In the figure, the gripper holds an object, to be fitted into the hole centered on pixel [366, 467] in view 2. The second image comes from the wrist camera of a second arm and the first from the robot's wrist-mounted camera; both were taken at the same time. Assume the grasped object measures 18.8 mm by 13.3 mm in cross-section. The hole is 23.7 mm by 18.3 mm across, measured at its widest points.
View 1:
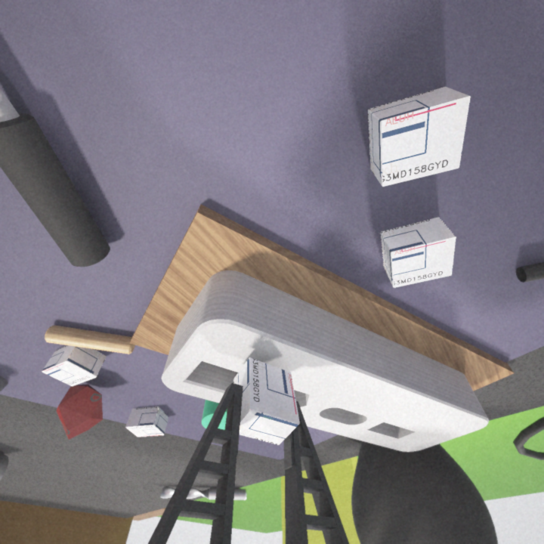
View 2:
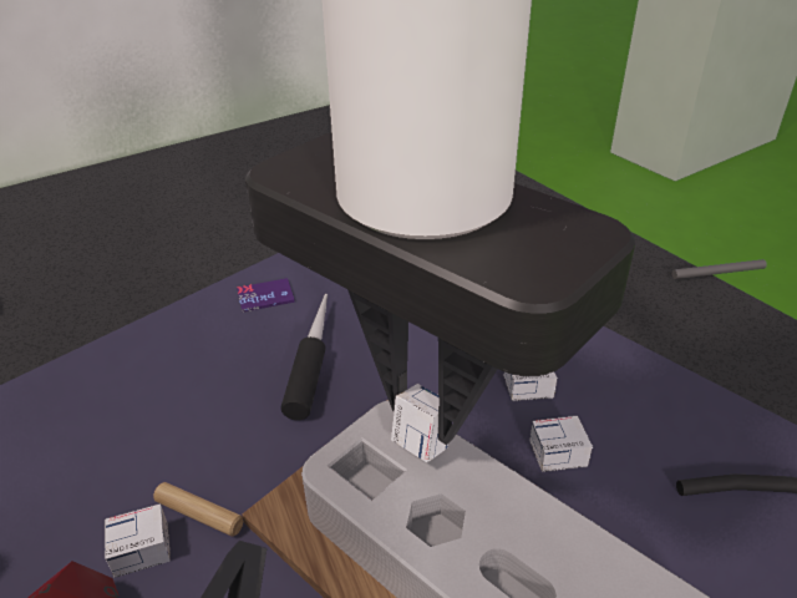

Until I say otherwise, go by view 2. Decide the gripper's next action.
Tilt the object's back end 7° to the left and 10° nearer to the camera, pivoting on its leading end. Shift the object 2.13 cm to the left and 0.74 cm nearer to the camera. Then push it straight in.
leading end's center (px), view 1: (262, 375)
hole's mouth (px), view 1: (218, 379)
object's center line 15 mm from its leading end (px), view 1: (264, 409)
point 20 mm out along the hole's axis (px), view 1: (211, 429)
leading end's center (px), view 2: (419, 444)
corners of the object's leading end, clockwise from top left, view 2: (391, 440), (411, 427), (447, 448), (427, 463)
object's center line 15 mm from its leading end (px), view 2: (423, 414)
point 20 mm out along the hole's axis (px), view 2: (364, 433)
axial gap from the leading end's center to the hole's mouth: 0.43 cm
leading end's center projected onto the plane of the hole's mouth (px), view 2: (419, 451)
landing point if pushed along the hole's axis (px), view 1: (262, 365)
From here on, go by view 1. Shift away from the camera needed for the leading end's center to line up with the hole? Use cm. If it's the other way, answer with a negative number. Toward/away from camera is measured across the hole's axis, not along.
1.38
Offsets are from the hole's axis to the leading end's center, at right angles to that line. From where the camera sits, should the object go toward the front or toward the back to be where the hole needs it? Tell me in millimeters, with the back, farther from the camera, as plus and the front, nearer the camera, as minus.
+13.8 mm
